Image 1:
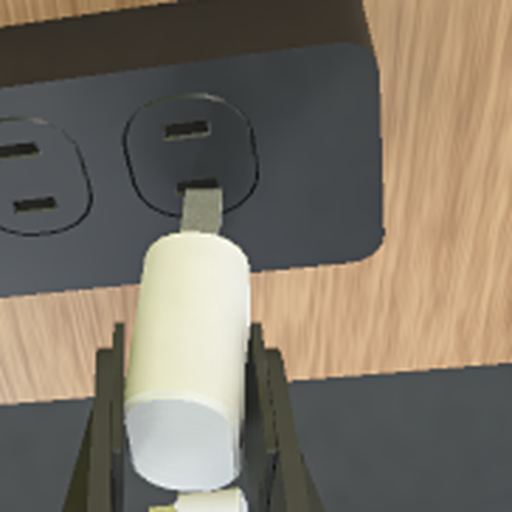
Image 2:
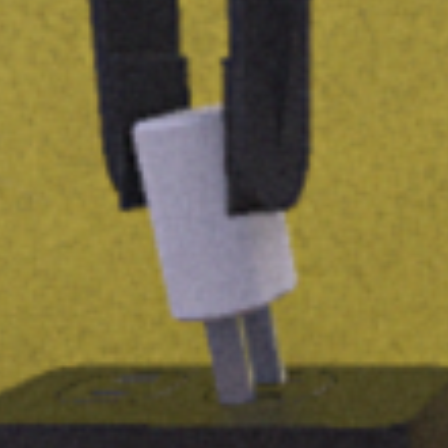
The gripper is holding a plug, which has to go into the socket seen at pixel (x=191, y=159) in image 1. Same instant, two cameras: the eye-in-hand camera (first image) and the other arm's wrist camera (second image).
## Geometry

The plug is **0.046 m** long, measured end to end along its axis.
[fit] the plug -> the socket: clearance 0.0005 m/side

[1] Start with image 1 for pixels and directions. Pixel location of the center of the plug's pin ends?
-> (206, 216)
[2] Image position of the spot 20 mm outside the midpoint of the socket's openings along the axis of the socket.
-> (191, 243)
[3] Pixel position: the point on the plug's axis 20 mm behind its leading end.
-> (196, 305)
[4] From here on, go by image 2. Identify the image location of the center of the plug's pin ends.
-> (253, 393)
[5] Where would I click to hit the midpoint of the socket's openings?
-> (271, 387)
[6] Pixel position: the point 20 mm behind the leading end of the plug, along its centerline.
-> (231, 276)
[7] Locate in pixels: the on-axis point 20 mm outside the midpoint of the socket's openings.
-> (262, 272)
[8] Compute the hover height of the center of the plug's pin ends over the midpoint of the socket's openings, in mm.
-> 1.5 mm
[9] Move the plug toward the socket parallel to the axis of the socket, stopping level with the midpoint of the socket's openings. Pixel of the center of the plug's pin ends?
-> (254, 402)
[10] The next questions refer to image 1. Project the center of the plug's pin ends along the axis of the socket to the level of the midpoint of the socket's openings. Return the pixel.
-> (206, 210)
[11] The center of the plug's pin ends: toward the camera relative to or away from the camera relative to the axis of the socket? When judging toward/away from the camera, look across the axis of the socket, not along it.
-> Away
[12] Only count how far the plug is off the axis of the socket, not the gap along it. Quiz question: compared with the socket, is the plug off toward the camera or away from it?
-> Away from it
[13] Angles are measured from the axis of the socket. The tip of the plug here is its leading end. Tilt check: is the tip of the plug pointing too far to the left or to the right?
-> right
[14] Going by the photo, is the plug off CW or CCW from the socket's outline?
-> It's off 5° CW.
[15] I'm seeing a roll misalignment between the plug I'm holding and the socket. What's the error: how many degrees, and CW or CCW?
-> 5° CW
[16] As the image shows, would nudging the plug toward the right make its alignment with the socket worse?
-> Yes
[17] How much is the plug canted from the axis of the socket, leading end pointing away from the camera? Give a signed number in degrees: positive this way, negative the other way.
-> -3
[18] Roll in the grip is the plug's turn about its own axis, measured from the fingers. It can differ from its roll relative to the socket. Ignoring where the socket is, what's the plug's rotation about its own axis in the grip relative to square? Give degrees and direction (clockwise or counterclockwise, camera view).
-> 7° counterclockwise
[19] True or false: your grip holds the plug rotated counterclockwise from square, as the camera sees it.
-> True
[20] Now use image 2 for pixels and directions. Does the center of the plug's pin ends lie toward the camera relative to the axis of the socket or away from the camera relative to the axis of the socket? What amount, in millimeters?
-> Toward, 11.8 mm
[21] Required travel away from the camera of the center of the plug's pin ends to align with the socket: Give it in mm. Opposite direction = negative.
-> 11.8
